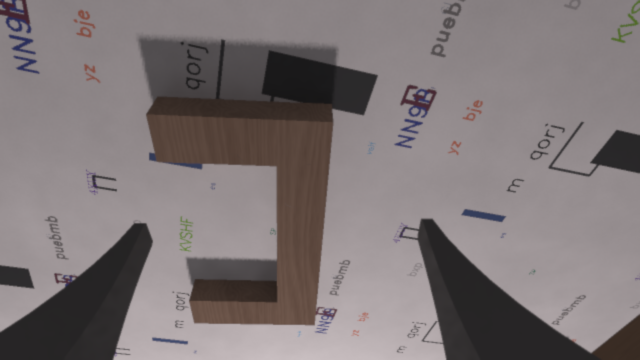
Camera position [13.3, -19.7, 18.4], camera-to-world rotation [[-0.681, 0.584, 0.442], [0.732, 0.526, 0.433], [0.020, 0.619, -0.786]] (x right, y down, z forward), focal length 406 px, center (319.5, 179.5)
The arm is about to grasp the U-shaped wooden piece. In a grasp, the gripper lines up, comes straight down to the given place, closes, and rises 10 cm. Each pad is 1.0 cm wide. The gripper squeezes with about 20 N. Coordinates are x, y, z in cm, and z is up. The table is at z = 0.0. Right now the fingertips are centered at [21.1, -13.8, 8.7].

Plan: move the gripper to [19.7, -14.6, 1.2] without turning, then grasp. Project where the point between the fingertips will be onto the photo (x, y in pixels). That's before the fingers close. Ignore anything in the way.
[300, 86]

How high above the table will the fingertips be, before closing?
1.2 cm

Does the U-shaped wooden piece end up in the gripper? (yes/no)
no

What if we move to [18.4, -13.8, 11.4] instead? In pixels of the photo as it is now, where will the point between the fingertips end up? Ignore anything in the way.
[349, 249]

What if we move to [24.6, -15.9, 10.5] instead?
[158, 296]

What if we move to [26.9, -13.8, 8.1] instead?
[194, 293]

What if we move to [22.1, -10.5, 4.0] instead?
[329, 203]

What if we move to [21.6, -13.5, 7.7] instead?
[284, 221]

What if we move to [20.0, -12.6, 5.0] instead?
[329, 164]

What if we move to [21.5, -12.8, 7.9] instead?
[301, 233]
